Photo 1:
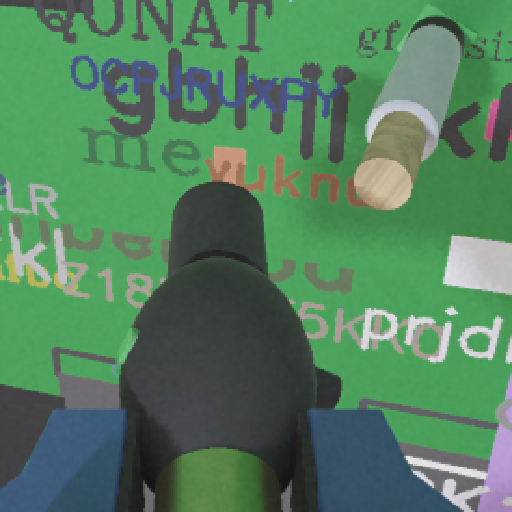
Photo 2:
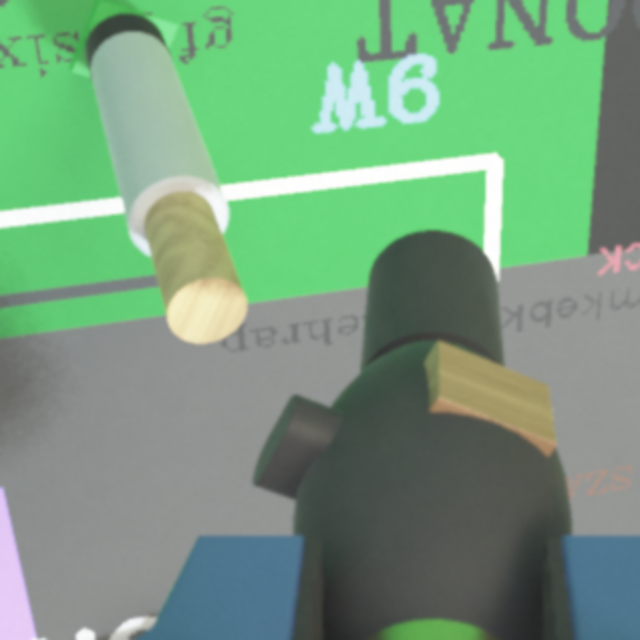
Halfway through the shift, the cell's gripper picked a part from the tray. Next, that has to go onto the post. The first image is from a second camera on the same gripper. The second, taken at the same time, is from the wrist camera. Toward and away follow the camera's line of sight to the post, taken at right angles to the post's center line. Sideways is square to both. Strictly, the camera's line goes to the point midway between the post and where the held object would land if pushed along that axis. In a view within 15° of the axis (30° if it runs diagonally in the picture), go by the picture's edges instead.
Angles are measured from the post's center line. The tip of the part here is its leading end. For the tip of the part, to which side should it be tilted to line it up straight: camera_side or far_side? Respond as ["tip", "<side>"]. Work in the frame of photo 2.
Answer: ["tip", "camera_side"]

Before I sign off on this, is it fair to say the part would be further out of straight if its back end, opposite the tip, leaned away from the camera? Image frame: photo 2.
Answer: No

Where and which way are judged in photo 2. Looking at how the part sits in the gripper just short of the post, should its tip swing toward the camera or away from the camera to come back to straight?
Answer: Its tip should swing 8.2° toward the camera.

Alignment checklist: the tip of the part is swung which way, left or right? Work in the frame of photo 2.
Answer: right

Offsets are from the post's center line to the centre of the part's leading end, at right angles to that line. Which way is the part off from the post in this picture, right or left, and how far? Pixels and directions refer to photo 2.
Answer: Right, 29 mm

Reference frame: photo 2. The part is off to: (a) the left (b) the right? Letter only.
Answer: b

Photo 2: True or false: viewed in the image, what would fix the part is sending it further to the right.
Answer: False
